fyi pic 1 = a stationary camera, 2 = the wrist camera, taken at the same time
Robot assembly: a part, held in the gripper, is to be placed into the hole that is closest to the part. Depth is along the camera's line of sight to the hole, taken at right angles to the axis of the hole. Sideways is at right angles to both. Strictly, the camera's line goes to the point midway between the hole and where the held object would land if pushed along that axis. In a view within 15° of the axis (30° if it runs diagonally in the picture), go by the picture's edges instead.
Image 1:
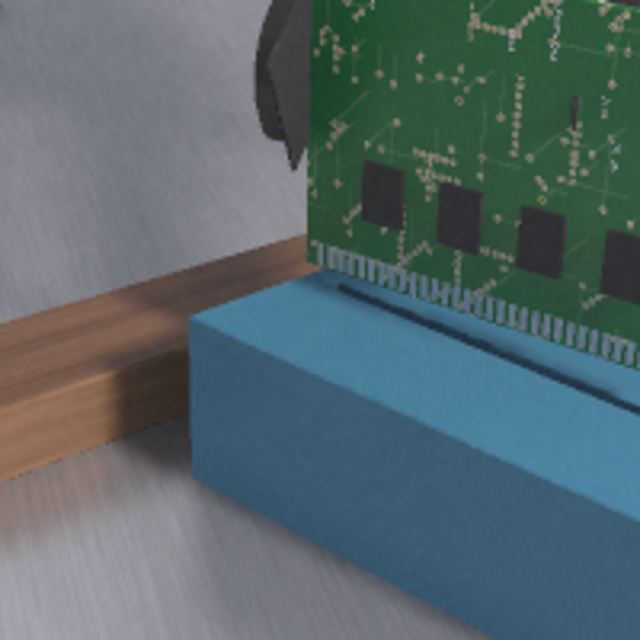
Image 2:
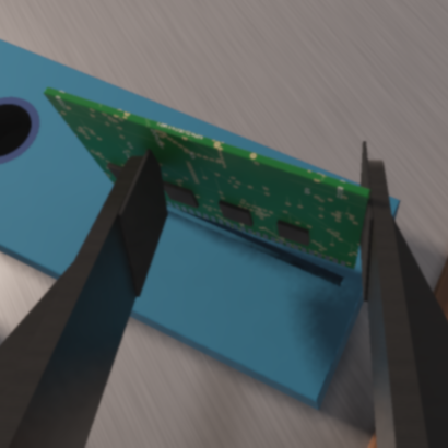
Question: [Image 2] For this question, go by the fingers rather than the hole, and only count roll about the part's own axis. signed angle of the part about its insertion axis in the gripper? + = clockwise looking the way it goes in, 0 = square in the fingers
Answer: +18°
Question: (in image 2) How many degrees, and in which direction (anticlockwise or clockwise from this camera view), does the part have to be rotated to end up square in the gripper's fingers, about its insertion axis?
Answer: 18°, anticlockwise
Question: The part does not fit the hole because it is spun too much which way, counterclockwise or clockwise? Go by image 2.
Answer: counterclockwise
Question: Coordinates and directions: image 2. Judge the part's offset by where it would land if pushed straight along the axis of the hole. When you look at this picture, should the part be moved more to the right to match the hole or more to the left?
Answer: left
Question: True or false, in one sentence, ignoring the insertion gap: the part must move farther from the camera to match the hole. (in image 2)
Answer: True, it must move farther from the camera.
